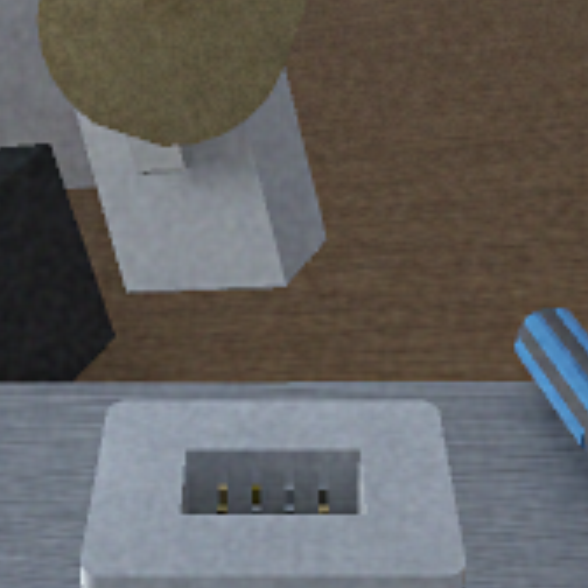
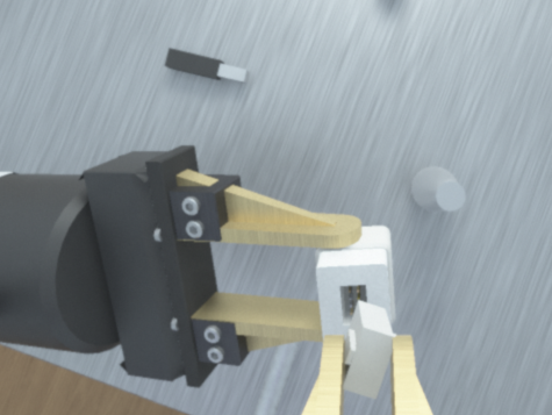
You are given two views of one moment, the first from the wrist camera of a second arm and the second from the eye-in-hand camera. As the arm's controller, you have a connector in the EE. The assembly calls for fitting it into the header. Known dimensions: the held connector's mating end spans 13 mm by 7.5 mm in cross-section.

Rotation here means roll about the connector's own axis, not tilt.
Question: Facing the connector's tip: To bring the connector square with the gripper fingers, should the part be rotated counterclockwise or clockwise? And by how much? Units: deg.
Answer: Clockwise, 18.7°

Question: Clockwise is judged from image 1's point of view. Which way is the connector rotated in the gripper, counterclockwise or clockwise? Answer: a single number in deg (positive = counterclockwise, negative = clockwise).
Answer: -18.7

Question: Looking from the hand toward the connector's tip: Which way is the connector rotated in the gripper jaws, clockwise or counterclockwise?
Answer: Clockwise

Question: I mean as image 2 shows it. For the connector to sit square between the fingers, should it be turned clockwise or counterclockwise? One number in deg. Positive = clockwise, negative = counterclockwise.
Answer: -18.7
